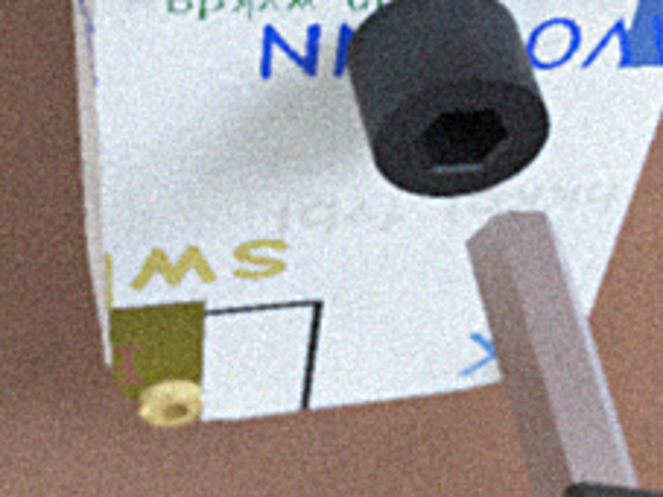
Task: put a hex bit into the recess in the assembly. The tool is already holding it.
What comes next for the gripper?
Move the hex bit 1.3 mm to the left and 3.4 mm further from the camera. Then guide it straight in.

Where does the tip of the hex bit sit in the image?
(511, 233)

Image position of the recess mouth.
(463, 140)

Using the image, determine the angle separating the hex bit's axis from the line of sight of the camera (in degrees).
54.3 degrees

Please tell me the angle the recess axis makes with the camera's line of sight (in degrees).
51.4 degrees

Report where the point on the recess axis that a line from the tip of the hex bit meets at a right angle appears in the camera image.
(503, 264)

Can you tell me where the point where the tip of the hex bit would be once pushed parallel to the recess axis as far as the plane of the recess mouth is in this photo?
(470, 109)

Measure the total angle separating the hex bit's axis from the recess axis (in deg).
1.7 degrees
